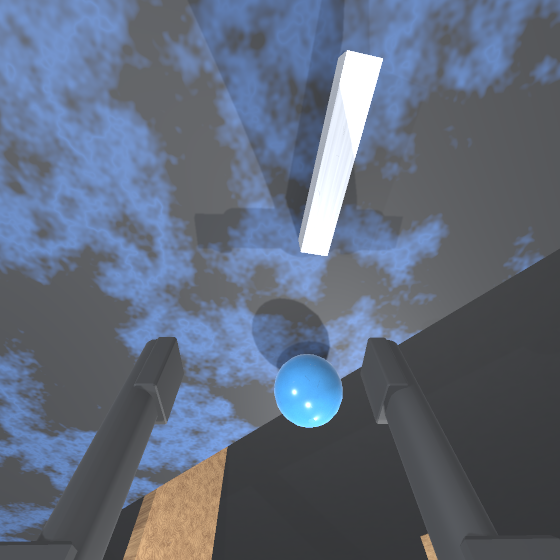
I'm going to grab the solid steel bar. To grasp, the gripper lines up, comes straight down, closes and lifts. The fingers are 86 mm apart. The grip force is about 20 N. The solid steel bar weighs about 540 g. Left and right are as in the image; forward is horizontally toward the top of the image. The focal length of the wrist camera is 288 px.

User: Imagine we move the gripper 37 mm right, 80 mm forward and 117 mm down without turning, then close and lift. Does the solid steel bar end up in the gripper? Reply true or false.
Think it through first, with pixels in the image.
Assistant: Open fingertips: (263, 143) and (388, 146)
Their height above the table: 12 mm
Way in: clear.
The fingers overlap it by 14 mm from their tips.
Width at the pads: 21 mm
Once gripped, the pads press on it head-on.
Weight: about 540 g
Center of mass: (332, 167), 14 mm horizontally from the middle of where it's gripped
The pads can hold that.
Answer: true
